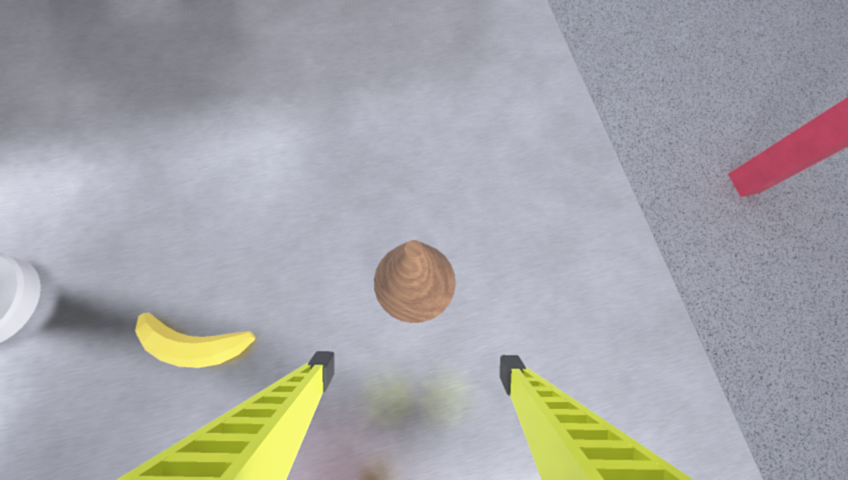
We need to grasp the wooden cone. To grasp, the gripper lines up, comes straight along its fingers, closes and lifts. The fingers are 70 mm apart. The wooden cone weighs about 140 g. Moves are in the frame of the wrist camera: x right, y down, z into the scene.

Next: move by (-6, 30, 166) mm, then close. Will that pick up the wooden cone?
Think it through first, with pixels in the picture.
Open fingertips: (372, 336) and (454, 338)
Their height above the table: 40 mm
Way in: clear.
Between the pads: nothing. They close 35 mm to the side of it.
Answer: No

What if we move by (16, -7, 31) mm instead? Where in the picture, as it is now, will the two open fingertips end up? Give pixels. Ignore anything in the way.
(380, 330) and (519, 333)

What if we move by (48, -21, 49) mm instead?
(441, 297) and (568, 299)

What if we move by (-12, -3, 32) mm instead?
(326, 337) and (464, 340)

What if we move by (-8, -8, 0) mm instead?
(316, 344) and (481, 347)
